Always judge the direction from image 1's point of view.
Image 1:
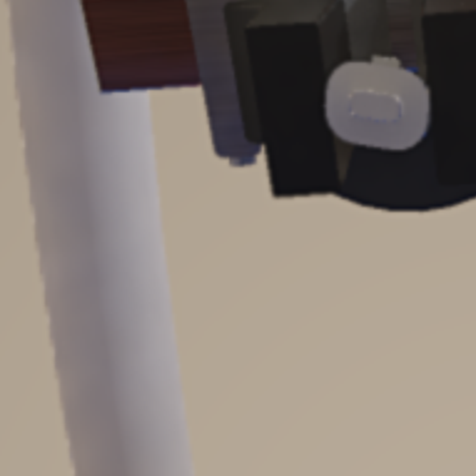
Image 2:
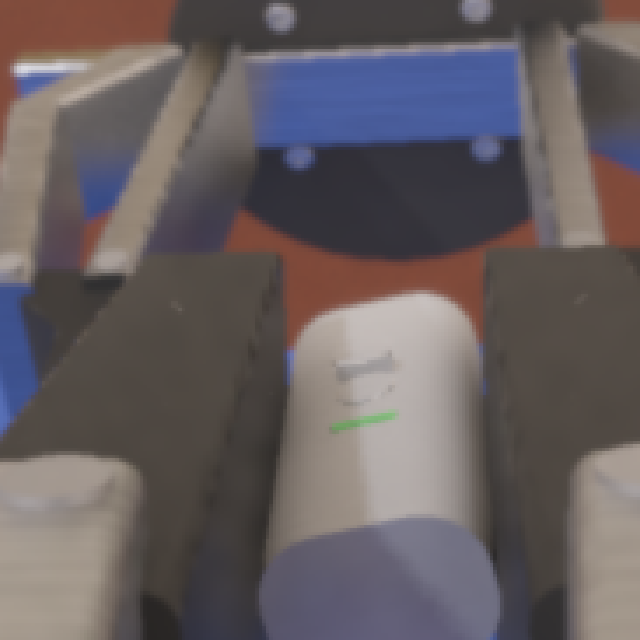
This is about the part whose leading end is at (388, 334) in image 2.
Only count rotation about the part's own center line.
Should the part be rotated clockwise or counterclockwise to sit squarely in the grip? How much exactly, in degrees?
12.5 degrees counterclockwise

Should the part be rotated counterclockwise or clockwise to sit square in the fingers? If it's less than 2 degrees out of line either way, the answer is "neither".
Counterclockwise
